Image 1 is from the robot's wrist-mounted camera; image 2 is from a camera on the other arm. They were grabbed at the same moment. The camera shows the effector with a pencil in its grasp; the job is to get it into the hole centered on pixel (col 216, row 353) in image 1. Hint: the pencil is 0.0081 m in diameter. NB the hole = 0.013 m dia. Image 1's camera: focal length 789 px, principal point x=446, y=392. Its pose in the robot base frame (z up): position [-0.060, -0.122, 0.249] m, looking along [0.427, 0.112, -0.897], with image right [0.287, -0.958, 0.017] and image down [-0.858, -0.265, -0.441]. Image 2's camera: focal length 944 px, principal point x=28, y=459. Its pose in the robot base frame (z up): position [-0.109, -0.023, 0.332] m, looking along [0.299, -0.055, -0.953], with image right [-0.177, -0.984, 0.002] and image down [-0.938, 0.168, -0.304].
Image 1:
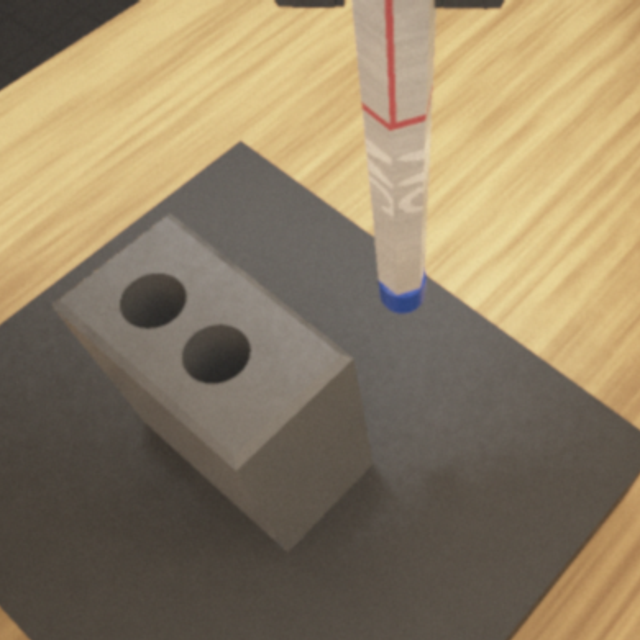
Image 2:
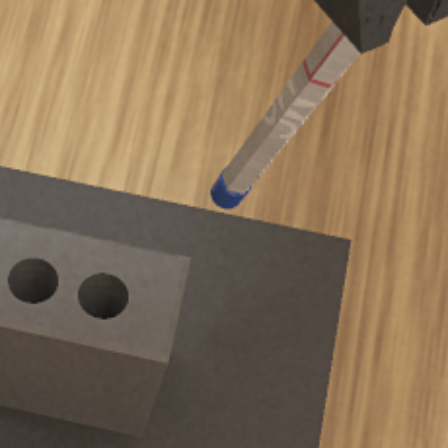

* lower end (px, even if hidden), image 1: x=402, y=294
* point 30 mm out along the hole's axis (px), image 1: x=169, y=260
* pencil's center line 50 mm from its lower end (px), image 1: x=398, y=134
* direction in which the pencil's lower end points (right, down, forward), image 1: [-0.04, 0.25, 0.97]
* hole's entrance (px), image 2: x=103, y=295
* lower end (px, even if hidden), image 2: x=225, y=195
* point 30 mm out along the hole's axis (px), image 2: x=113, y=232
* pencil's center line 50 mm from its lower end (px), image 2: x=307, y=87
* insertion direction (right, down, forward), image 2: [0.00, 0.30, 0.95]
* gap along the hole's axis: 13 mm
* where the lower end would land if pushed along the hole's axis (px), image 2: x=215, y=224
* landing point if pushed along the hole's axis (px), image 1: x=404, y=332
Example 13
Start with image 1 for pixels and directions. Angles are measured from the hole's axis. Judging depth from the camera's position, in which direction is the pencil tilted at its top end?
Toward the camera's position
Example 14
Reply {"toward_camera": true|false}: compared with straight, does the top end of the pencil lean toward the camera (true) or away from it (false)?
{"toward_camera": true}
